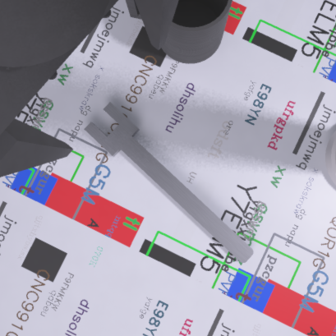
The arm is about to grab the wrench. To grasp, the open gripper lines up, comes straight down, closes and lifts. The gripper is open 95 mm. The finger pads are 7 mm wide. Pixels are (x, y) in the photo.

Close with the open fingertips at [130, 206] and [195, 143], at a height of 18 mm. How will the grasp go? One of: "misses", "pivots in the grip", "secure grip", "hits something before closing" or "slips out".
misses
